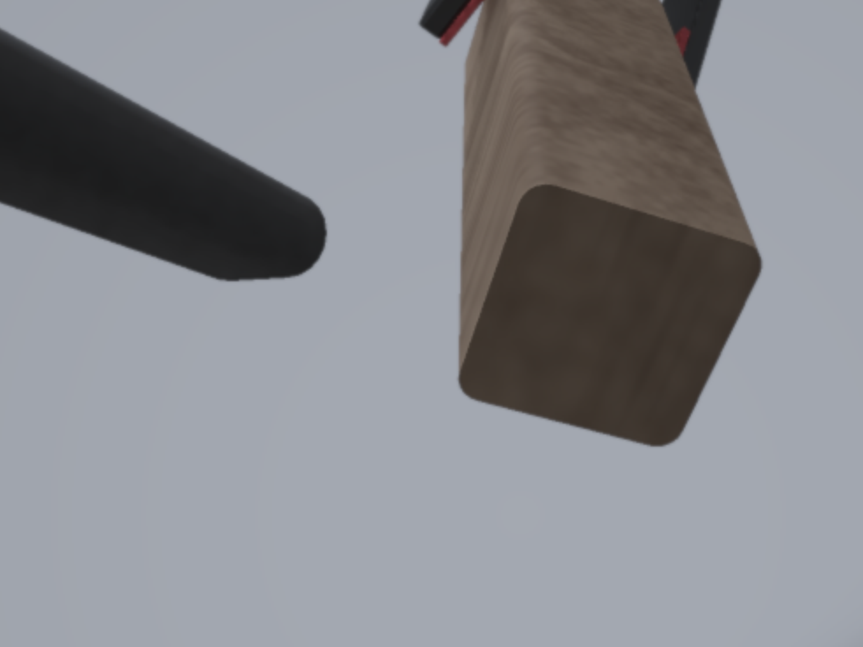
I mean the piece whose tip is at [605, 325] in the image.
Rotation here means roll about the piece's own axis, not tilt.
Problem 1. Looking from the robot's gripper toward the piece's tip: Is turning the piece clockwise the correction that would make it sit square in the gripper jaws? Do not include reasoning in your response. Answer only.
no
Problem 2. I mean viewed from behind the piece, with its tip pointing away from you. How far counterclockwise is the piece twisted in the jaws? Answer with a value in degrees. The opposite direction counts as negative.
-18
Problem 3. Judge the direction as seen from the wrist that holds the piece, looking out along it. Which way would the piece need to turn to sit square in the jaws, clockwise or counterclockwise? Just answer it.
counterclockwise
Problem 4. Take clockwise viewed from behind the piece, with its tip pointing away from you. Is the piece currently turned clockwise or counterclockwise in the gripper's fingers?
clockwise
